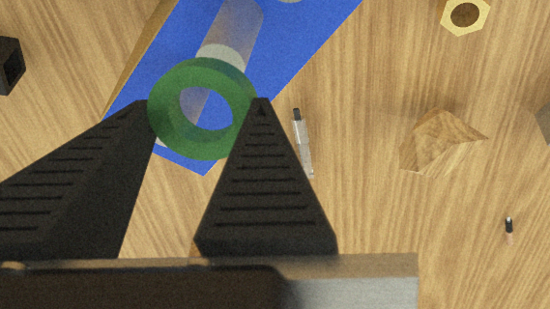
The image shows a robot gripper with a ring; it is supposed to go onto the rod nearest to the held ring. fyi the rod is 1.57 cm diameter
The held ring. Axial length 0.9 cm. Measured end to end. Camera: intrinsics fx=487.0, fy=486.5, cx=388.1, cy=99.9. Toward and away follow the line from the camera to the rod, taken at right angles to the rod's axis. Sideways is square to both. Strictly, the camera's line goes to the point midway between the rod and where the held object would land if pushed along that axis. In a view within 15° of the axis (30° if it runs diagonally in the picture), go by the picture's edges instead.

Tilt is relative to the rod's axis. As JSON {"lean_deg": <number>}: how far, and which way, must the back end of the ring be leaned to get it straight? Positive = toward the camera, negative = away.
{"lean_deg": -15.4}

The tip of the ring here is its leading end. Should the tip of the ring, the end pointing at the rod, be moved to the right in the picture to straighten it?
No

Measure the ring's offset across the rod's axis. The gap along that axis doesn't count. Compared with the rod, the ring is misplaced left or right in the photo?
Right

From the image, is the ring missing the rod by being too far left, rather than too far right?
No

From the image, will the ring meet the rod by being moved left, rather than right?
Yes
